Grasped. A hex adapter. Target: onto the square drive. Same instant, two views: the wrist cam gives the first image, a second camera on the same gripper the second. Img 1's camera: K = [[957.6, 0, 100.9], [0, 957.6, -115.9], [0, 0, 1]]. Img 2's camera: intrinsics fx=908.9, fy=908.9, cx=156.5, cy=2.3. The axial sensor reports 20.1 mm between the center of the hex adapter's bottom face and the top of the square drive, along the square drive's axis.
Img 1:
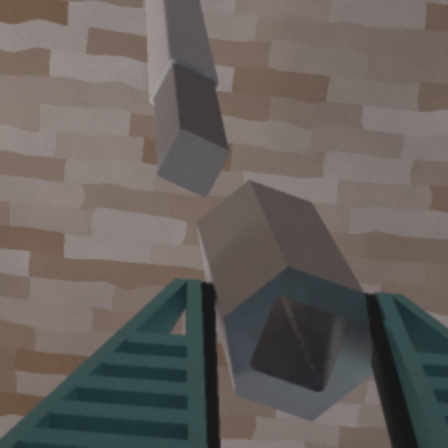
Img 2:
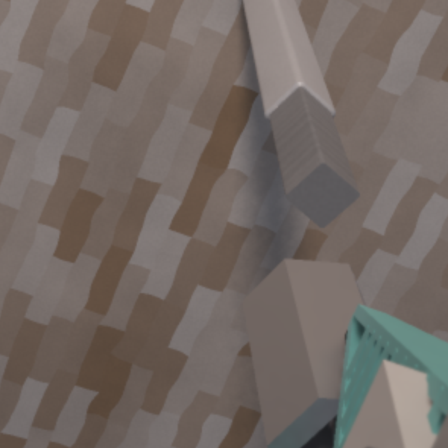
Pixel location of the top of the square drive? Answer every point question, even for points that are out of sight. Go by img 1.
(193, 163)
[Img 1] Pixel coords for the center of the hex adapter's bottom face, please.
(258, 243)
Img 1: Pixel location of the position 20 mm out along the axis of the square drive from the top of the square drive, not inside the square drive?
(201, 224)
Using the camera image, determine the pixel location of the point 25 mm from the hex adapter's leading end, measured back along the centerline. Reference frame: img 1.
(296, 336)
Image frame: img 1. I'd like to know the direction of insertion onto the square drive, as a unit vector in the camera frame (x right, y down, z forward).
[0.03, -0.17, 0.99]
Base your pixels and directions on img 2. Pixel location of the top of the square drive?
(322, 196)
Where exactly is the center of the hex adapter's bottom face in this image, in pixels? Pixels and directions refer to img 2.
(305, 304)
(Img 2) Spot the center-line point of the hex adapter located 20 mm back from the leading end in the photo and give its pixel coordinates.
(332, 408)
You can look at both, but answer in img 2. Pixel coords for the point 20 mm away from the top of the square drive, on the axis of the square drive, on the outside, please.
(341, 264)
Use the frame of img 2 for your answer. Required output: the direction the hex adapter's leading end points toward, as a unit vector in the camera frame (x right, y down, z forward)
[-0.03, -0.40, 0.92]
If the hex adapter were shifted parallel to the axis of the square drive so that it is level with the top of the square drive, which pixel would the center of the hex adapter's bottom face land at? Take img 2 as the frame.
(291, 232)
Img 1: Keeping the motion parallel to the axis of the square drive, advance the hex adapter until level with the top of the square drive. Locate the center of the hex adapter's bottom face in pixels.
(243, 179)
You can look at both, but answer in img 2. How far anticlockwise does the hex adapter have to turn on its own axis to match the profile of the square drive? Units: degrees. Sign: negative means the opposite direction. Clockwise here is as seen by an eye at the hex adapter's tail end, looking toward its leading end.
-5
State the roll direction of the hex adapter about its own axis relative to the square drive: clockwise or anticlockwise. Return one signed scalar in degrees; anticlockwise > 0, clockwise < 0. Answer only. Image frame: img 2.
5
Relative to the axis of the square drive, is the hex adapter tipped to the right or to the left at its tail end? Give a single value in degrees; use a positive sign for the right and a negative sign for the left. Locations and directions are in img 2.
2
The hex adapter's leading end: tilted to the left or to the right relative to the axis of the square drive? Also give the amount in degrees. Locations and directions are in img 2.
left, 2 deg
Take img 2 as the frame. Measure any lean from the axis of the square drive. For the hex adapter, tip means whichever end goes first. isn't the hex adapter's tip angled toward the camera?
yes
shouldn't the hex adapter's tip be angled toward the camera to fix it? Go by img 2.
no
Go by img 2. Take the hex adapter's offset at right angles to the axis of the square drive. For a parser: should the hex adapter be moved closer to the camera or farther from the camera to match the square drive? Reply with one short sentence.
It should be moved closer to the camera.
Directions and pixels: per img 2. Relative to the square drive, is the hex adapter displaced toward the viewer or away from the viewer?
Away from the viewer
